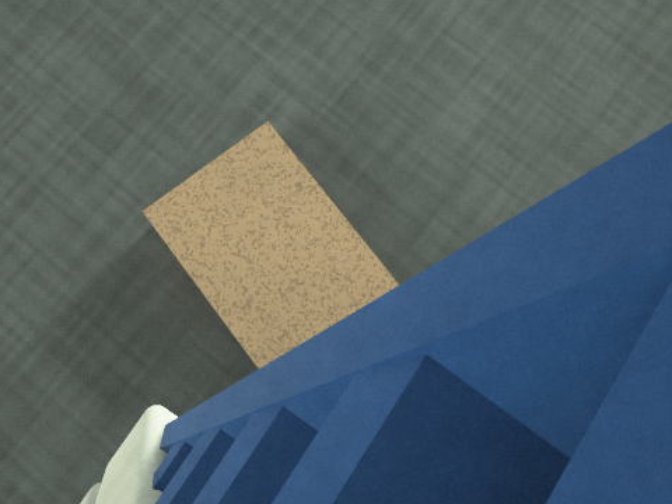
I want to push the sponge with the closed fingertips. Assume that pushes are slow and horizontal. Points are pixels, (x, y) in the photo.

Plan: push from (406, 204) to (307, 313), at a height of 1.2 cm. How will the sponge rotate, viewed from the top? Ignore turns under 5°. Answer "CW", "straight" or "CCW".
CW
